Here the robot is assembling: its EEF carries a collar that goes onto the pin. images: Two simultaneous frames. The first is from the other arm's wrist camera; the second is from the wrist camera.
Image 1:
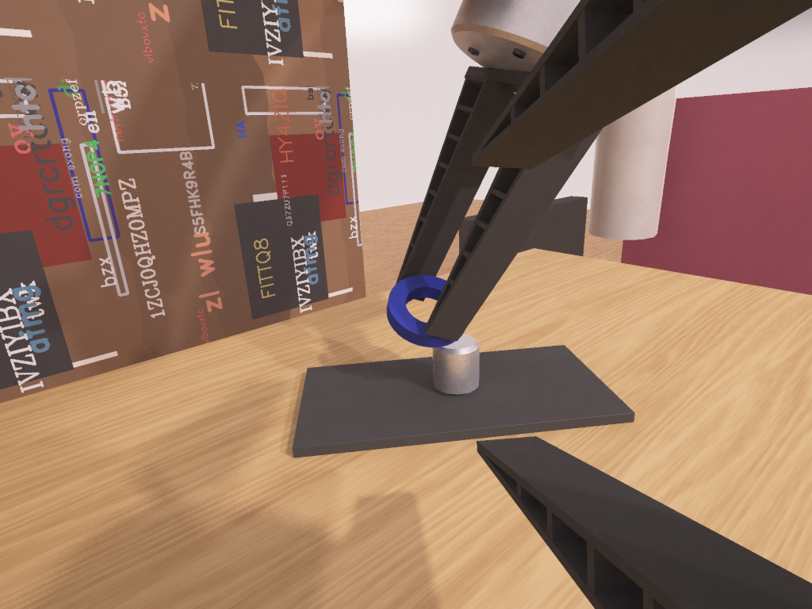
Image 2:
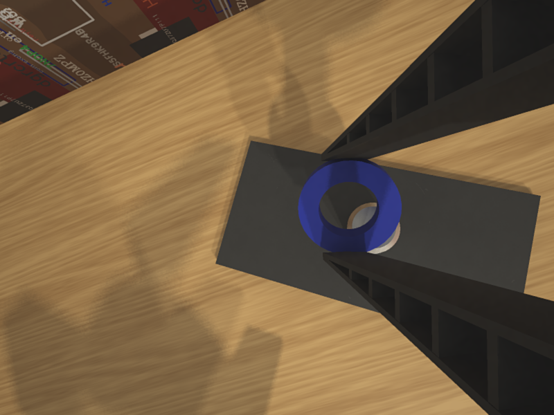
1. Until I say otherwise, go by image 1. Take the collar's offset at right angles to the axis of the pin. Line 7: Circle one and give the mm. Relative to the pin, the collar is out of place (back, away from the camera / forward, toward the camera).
Back, away from the camera, 3 mm

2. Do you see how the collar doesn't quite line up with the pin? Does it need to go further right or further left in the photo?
It needs to go further right.

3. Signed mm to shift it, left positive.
-13 mm

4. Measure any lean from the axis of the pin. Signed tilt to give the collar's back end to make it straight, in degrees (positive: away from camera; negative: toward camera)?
+28°

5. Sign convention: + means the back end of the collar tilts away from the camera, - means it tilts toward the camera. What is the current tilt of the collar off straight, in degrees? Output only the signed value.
-28

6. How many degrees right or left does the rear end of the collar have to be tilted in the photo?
12° left.

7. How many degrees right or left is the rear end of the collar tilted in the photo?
12° right.

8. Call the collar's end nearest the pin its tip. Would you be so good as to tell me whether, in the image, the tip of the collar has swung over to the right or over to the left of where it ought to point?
It has swung 12° over to the left.
